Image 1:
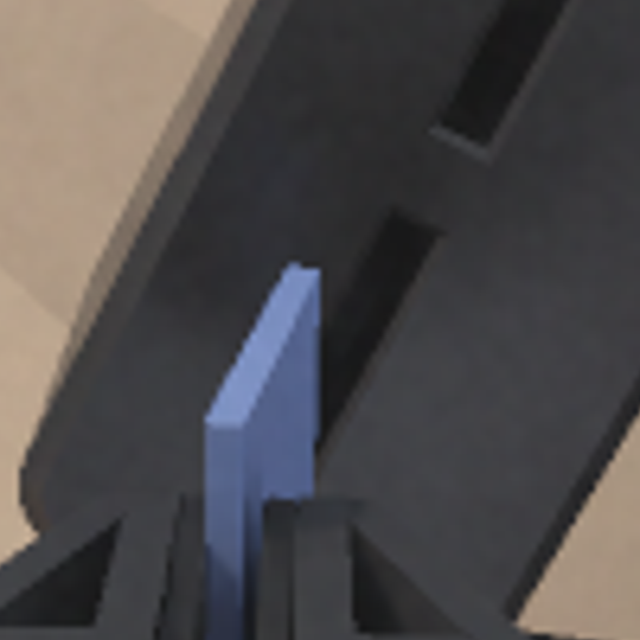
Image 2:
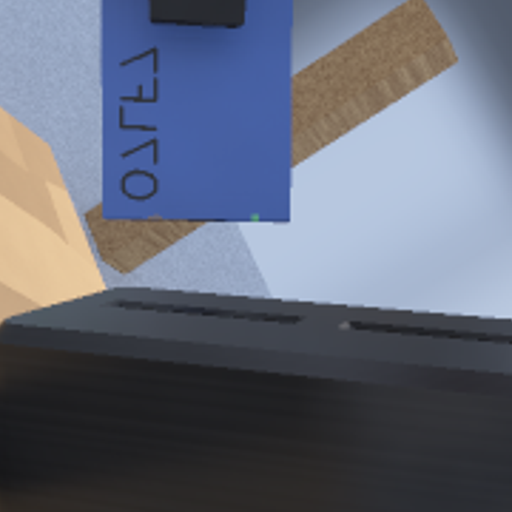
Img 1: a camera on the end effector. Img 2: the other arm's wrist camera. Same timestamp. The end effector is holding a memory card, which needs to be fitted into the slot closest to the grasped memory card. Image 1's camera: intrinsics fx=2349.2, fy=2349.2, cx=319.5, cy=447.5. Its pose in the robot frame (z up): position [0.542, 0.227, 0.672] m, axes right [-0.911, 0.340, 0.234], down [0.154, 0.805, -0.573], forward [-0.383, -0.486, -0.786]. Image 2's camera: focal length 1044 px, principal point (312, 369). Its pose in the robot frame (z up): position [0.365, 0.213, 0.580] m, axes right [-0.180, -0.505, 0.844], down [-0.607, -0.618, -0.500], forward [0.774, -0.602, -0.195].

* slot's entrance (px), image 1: (329, 384)
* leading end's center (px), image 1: (299, 443)
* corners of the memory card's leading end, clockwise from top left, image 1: (287, 265), (320, 267), (310, 613), (279, 611)
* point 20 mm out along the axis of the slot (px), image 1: (330, 478)
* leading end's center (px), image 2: (197, 221)
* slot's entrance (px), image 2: (202, 311)
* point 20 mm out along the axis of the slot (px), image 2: (204, 154)
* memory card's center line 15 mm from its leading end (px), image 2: (197, 102)
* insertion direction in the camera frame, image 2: [-0.04, 0.97, 0.22]
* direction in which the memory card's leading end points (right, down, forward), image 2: [-0.01, 0.99, 0.11]
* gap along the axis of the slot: 11.5 mm
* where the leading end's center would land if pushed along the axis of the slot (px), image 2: (196, 308)
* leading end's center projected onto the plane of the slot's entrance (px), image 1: (300, 392)
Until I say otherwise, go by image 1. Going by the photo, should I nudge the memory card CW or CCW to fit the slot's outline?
Nudge it 26° CW.
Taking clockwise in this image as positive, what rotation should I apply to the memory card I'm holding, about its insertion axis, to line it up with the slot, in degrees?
+26°
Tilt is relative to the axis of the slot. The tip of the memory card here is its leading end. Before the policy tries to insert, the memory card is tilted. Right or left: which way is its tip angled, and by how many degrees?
Right, 7 degrees
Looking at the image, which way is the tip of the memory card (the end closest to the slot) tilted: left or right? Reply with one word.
right
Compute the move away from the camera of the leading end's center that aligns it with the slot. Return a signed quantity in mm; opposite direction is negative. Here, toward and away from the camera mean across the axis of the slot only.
-0.6
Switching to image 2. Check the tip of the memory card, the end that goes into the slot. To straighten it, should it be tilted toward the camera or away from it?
Away from it
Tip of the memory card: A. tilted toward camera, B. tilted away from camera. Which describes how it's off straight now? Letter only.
A
